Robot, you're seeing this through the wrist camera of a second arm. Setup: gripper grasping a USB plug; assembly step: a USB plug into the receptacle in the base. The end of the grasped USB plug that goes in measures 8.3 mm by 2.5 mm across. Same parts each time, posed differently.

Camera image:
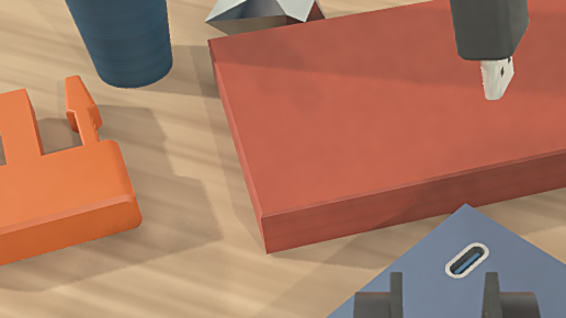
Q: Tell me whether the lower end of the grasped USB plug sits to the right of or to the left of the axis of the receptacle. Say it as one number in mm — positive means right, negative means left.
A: 2
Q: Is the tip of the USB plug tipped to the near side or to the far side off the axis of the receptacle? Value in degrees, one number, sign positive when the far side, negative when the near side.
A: -6.8
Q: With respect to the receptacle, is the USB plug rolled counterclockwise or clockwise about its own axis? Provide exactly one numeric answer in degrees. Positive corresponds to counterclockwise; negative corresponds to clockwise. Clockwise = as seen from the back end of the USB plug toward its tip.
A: 22.1
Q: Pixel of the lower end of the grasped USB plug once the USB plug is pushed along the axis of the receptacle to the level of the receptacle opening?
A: (478, 273)

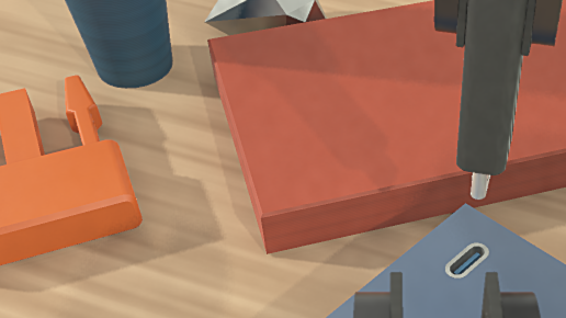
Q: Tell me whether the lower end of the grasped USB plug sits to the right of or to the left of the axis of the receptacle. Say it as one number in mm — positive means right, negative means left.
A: 1
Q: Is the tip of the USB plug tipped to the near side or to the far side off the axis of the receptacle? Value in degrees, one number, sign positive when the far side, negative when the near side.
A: 0.0
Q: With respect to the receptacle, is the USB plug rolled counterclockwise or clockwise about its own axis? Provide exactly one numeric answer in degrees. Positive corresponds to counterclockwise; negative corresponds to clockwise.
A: 29.6
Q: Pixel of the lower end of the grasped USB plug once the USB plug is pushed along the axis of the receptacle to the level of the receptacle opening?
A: (473, 253)

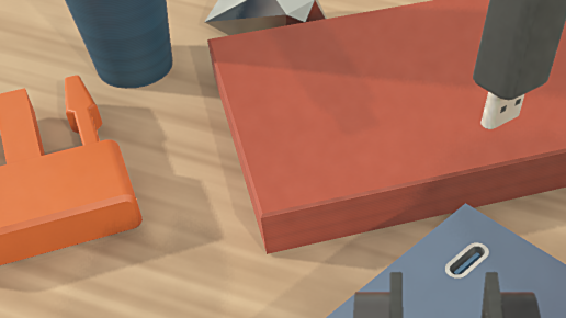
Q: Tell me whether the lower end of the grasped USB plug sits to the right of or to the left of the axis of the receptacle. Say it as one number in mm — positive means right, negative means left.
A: 3
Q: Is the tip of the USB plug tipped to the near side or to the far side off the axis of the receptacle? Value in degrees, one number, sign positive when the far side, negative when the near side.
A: -7.3
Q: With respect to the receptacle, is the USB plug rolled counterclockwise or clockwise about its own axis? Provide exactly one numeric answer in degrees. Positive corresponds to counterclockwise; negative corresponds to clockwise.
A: -2.4
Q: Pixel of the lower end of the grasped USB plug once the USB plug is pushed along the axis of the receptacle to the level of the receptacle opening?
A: (484, 246)

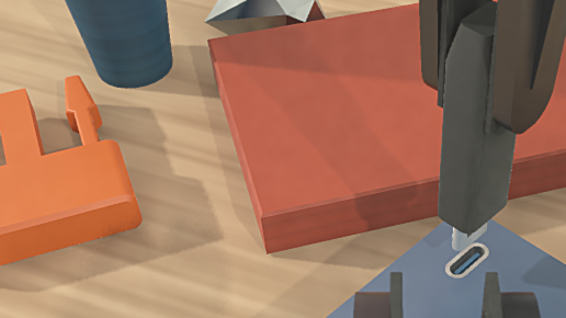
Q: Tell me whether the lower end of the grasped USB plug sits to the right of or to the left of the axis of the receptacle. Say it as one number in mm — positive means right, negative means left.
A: 0
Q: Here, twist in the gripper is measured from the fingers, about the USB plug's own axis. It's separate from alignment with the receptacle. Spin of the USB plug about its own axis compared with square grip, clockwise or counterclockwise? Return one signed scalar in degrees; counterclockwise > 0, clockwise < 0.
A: 0.0
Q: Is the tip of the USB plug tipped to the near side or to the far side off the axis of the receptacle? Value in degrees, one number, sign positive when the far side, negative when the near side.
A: 0.0
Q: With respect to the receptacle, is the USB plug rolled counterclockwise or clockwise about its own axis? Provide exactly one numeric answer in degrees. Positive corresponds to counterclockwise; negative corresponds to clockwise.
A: 0.0
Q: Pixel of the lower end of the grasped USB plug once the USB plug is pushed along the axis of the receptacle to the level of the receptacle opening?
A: (467, 260)

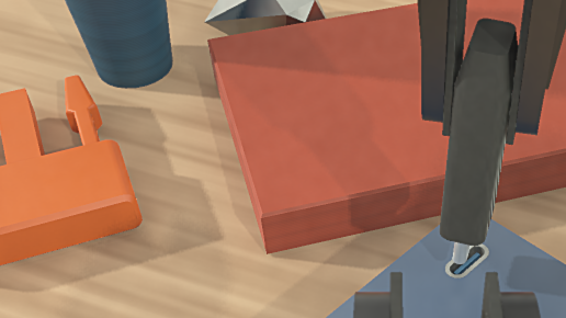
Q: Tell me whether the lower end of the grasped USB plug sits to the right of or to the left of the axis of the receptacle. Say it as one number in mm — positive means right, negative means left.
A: -1
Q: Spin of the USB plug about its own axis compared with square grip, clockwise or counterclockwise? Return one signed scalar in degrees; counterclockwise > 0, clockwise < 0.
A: -3.4
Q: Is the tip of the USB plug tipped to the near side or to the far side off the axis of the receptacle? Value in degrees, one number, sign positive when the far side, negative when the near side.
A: 1.2
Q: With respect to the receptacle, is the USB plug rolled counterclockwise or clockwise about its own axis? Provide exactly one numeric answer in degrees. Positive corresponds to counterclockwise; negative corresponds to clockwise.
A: 27.2
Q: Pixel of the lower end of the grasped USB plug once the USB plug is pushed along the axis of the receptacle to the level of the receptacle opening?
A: (461, 264)
